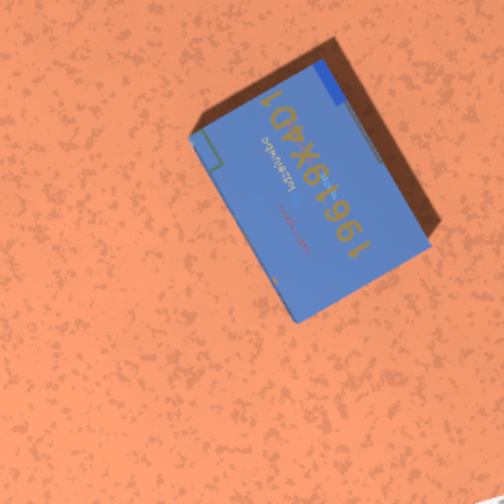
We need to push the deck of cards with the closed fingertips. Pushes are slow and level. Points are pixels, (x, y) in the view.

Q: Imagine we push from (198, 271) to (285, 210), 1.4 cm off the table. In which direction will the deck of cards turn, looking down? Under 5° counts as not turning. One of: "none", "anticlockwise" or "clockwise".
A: none
